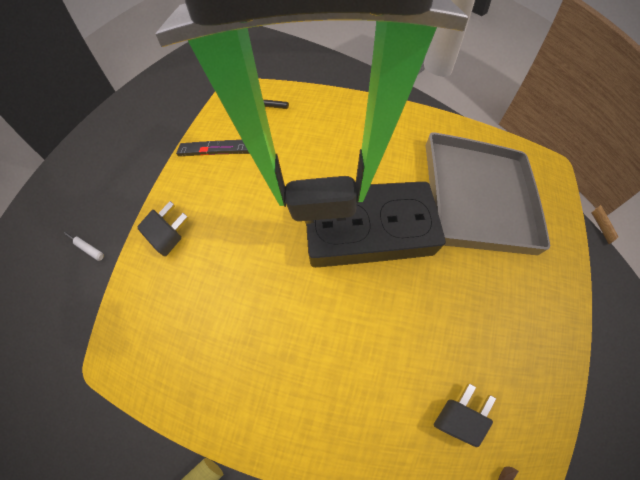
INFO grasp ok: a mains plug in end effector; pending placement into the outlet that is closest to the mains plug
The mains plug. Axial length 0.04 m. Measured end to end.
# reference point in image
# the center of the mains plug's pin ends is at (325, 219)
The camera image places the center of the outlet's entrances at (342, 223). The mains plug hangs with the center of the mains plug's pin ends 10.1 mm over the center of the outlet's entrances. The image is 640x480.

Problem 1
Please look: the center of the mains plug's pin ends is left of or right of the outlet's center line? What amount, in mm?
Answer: 12.5 mm left

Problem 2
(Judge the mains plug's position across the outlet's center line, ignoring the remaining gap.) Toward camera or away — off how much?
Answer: 2.9 mm toward the camera.

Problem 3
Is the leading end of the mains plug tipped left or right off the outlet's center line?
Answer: right

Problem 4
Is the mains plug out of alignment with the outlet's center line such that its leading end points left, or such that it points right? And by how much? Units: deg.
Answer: 4° right

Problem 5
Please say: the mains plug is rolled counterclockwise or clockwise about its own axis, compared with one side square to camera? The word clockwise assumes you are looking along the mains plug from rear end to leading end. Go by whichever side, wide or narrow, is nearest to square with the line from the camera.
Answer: clockwise

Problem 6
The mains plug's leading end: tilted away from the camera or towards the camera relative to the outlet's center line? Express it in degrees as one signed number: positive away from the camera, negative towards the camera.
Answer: +1
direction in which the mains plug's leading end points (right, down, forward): [0.10, 0.38, 0.92]
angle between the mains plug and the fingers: 4°
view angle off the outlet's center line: 26°
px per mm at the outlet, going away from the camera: 1.2
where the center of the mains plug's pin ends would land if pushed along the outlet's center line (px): (325, 226)
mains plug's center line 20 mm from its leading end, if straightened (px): (325, 205)
